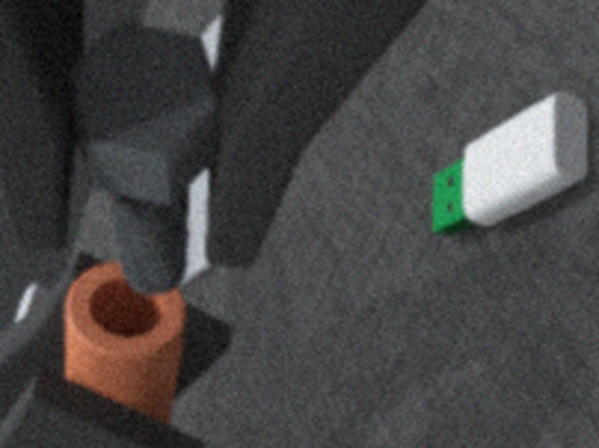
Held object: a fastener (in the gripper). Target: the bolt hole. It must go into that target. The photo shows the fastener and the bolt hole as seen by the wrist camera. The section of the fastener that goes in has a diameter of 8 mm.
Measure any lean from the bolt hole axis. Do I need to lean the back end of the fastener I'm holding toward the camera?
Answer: No.
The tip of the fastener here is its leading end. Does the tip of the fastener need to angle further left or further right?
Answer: Further left
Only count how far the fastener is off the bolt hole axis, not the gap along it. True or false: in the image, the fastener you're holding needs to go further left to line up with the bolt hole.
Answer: True
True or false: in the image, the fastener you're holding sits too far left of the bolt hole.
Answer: False
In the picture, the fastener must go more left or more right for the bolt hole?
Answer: More left
